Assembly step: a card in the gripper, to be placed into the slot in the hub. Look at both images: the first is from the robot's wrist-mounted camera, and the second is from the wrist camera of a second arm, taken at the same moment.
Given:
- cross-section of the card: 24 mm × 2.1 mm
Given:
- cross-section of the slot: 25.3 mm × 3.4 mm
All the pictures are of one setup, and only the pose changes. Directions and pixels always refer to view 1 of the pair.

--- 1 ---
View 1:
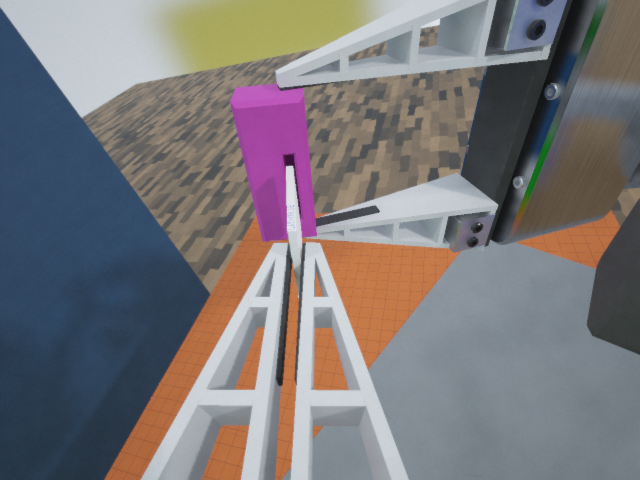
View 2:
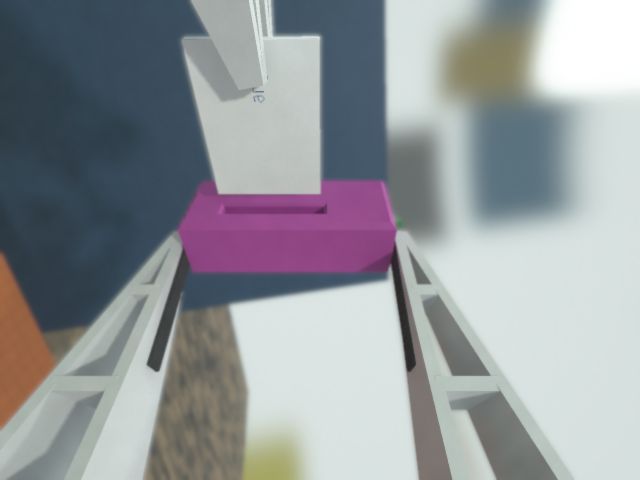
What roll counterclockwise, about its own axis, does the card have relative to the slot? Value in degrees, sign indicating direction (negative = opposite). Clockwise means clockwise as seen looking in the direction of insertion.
0
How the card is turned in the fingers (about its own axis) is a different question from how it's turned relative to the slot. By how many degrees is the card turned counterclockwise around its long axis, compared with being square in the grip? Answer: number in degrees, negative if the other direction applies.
+3

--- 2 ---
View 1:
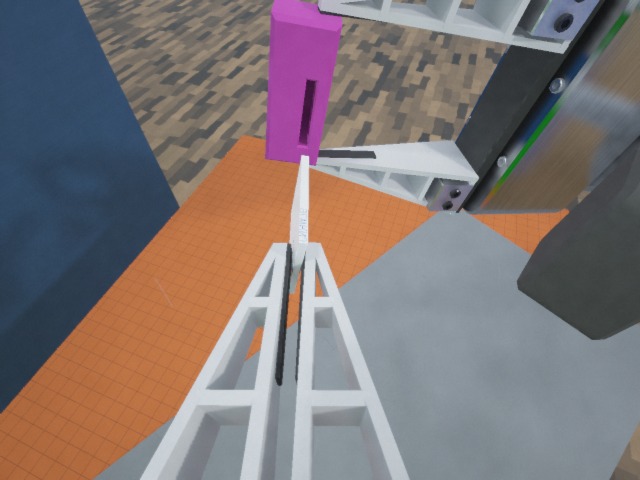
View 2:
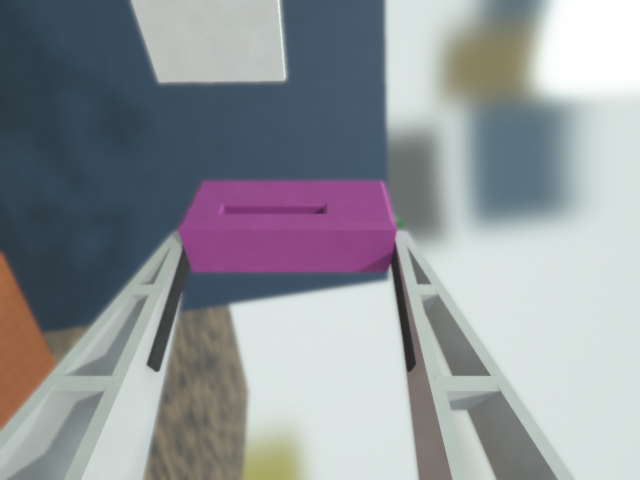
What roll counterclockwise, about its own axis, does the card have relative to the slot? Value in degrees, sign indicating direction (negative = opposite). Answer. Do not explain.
-2
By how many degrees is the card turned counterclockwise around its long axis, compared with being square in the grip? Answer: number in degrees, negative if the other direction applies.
-12
